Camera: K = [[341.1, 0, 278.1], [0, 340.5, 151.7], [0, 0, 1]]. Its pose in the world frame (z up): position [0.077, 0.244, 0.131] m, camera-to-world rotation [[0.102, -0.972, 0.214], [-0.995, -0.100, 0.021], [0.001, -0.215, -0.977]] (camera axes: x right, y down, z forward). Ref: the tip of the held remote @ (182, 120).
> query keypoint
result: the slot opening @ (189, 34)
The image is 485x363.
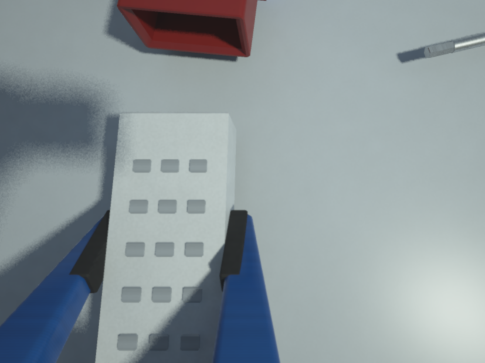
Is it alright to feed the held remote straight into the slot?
No. Tilt the held remote's back end 6 degrees left, pivoting on its tip. Move the held remote 2.7 mm left and 0.8 mm toward the camera. Then push it straight in.
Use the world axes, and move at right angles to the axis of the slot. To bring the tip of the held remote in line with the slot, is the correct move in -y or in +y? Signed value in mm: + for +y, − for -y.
2.3
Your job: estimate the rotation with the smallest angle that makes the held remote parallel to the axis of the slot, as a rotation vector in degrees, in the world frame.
[0, 1, -6]
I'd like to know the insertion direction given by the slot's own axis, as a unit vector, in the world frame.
[1.00, 0.00, 0.00]
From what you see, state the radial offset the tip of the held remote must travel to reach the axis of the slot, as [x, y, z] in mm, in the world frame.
[0.0, 2.3, 1.6]
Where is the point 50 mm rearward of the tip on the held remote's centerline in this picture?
(173, 277)
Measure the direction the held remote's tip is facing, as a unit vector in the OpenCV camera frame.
[0.00, -0.98, 0.20]
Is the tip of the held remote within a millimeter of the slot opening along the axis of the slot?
no
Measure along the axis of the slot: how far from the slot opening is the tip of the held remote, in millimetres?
31.1 mm
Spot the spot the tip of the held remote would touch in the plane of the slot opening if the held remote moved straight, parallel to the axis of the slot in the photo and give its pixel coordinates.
(197, 37)
